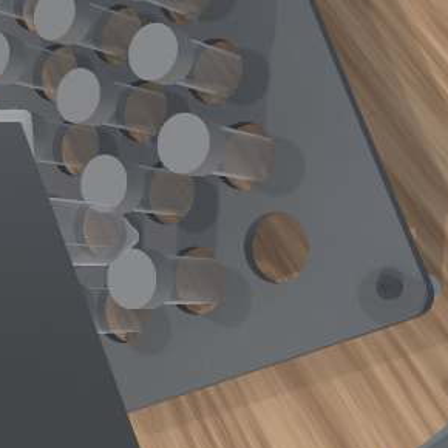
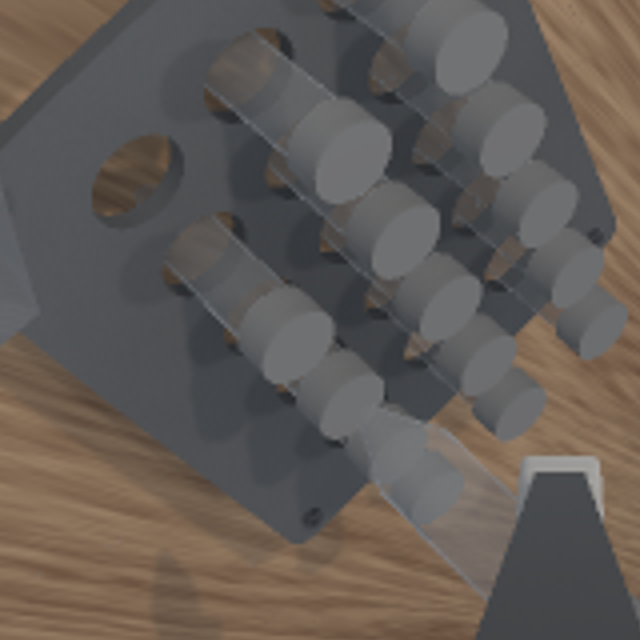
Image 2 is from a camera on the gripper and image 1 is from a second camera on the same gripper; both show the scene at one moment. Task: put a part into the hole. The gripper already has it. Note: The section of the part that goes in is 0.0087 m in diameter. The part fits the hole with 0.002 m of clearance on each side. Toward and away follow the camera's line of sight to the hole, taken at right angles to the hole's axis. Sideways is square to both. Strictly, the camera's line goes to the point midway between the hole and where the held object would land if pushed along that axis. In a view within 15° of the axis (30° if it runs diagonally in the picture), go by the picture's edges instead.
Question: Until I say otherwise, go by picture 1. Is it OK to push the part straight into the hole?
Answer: Yes. It's lined up and straight, so push it straight in.
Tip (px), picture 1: (133, 236)
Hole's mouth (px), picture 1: (275, 247)
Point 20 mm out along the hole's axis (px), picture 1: (217, 242)
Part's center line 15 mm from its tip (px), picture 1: (69, 232)
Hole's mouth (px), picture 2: (138, 182)
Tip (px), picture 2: (366, 414)
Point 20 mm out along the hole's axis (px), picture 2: (232, 275)
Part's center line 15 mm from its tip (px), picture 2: (463, 511)
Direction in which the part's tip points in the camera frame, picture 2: [-0.67, -0.61, 0.42]
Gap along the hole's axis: 44.6 mm
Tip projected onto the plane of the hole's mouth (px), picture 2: (133, 183)
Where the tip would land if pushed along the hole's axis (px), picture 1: (279, 248)
